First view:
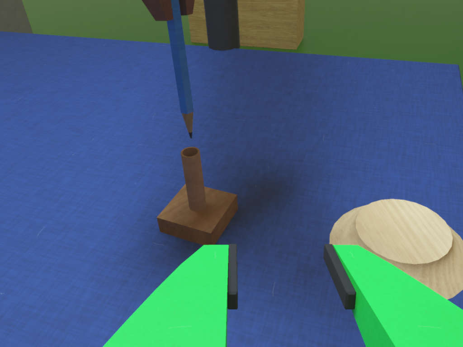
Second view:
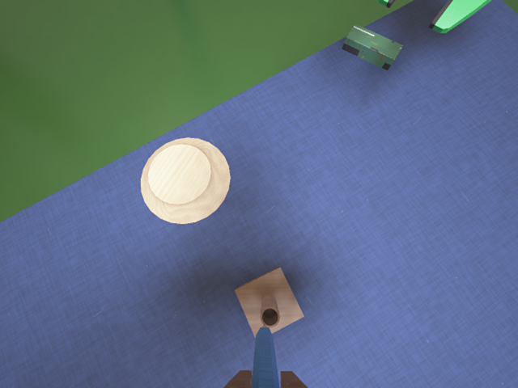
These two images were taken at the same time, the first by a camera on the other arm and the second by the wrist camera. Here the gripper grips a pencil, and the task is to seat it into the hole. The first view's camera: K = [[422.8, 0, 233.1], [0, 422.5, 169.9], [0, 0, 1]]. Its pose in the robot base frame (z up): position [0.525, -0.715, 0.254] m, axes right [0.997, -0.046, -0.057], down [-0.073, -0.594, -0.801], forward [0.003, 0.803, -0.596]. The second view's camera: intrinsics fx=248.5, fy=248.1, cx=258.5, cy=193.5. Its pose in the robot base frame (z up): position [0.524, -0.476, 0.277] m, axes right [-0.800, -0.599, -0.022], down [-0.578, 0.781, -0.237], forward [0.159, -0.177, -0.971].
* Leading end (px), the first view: (191, 138)
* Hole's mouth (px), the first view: (190, 152)
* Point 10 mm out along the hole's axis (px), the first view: (188, 141)
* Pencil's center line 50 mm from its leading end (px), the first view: (182, 78)
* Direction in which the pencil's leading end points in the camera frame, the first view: [0.06, 0.80, 0.60]
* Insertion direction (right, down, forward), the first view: [0.06, 0.80, 0.60]
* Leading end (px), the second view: (264, 325)
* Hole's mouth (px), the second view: (270, 317)
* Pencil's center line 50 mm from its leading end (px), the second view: (264, 351)
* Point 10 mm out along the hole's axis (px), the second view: (270, 320)
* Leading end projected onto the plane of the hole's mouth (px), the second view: (264, 321)
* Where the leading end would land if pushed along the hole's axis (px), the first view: (192, 148)

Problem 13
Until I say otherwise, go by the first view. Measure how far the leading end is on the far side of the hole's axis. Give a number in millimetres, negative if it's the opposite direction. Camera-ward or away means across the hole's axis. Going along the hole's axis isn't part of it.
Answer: 5

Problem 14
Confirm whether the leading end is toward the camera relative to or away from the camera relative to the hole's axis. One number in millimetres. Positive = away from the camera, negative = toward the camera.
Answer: 5

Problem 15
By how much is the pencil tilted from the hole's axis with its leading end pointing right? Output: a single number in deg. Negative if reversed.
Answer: 0

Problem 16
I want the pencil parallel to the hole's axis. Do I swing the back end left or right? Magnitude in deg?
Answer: 0 degrees
